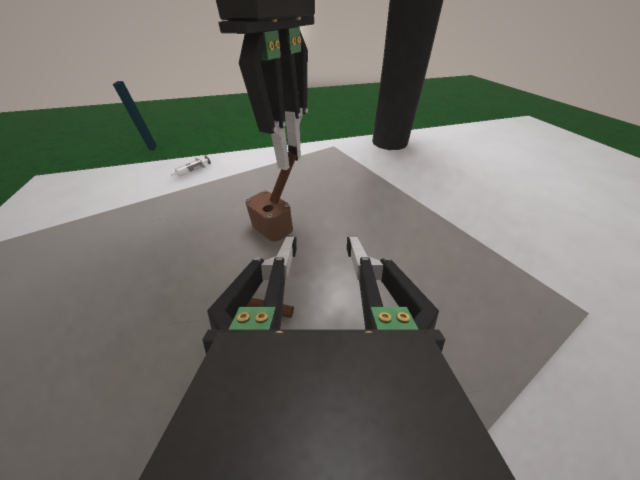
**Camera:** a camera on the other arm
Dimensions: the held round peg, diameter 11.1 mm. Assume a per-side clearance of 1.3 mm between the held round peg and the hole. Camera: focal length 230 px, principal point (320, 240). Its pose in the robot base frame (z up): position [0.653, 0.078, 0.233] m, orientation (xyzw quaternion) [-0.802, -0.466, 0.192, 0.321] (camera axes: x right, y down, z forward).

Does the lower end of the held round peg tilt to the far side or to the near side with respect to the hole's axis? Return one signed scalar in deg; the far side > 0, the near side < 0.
-12
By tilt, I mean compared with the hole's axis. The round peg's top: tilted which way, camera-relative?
Away from the camera.
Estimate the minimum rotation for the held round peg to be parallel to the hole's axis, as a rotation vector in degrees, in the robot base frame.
[32, 3, 0]
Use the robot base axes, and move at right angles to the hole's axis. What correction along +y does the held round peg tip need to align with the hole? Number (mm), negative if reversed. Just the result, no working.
-10.2
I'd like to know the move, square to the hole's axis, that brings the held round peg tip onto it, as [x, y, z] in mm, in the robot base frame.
[6.2, -10.2, 0.0]
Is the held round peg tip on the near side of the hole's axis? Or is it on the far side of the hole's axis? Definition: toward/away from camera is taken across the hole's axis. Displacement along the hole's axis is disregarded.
Far side
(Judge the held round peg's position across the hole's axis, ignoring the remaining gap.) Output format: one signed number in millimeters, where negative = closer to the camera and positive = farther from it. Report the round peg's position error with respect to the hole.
8.6
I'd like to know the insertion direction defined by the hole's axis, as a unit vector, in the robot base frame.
[0.00, 0.00, -1.00]
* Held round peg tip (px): (273, 201)
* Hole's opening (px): (268, 208)
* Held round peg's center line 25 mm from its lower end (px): (280, 182)
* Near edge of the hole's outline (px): (268, 211)
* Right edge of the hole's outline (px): (273, 207)
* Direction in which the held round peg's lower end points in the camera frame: [-0.43, 0.81, 0.40]
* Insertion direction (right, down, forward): [0.01, 0.69, 0.72]
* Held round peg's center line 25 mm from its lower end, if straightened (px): (270, 183)
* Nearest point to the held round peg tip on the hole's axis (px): (267, 206)
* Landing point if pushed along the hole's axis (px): (274, 203)
